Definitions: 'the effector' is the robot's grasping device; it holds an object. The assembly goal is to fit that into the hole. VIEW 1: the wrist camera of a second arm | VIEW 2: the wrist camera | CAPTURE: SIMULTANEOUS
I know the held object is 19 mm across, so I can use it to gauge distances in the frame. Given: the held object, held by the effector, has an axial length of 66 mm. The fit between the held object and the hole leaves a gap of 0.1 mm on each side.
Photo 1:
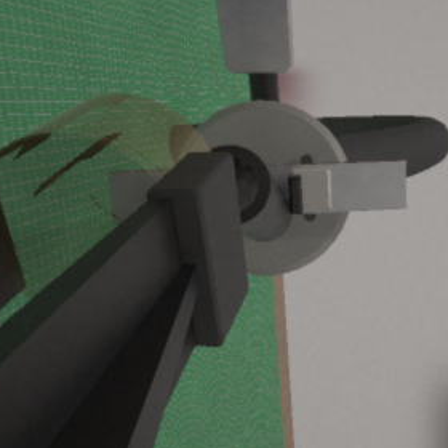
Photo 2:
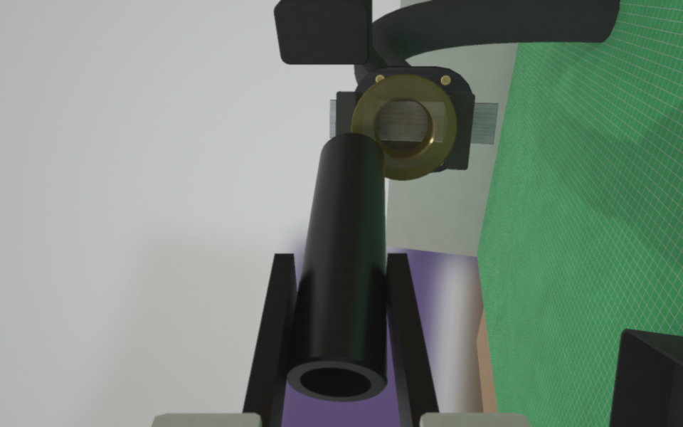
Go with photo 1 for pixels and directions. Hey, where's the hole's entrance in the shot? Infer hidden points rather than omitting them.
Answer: [134, 177]
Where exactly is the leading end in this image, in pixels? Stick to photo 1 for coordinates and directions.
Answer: [229, 185]
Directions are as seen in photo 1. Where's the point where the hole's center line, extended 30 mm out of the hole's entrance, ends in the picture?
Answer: [175, 134]
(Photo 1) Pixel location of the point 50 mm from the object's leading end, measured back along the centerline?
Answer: [258, 209]
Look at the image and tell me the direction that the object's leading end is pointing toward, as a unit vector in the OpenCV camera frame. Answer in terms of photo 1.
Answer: [0.07, -0.06, -1.00]
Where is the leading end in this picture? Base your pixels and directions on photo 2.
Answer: [352, 159]
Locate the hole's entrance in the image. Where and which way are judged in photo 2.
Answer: [403, 129]
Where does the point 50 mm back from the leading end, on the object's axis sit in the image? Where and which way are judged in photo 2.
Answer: [341, 307]
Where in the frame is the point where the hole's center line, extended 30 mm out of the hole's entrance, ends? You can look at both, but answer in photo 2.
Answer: [405, 137]
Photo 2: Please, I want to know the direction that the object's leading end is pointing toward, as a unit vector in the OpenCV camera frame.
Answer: [0.07, -0.71, 0.70]
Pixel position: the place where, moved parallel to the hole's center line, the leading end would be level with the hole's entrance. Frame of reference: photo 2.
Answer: [357, 153]
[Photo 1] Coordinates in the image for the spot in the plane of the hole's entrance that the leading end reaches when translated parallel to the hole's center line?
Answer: [213, 213]
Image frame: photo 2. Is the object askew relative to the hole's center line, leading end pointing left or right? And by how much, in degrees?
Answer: left, 2.4°
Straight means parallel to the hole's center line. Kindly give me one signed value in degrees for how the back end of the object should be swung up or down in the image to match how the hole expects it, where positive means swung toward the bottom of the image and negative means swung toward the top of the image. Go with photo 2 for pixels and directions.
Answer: -29.8°
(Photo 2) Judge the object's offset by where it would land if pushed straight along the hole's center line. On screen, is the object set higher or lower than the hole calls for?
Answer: lower
